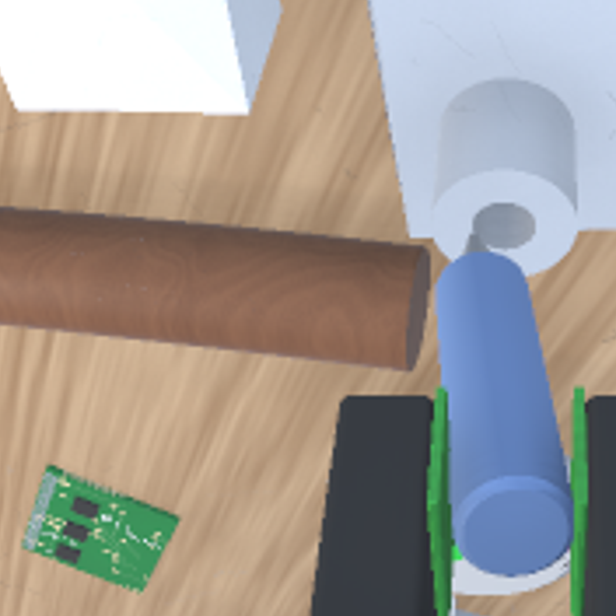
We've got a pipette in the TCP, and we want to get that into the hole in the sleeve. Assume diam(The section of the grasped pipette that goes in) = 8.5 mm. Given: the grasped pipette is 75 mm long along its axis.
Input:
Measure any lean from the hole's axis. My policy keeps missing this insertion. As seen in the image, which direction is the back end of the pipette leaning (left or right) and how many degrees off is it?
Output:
Right, 5 degrees
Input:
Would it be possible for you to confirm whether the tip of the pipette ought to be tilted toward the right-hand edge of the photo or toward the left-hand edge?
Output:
It ought to be tilted toward the right-hand edge.
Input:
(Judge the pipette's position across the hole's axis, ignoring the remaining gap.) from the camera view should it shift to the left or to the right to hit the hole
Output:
to the right
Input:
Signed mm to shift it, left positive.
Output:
-4 mm
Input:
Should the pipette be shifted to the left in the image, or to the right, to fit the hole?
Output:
It should be shifted to the right.
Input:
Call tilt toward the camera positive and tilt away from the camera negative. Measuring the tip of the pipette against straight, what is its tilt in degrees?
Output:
-19°
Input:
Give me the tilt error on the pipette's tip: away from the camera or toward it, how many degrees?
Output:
Away from the camera, 19°
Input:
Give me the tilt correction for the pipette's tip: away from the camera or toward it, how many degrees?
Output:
Toward the camera, 19°
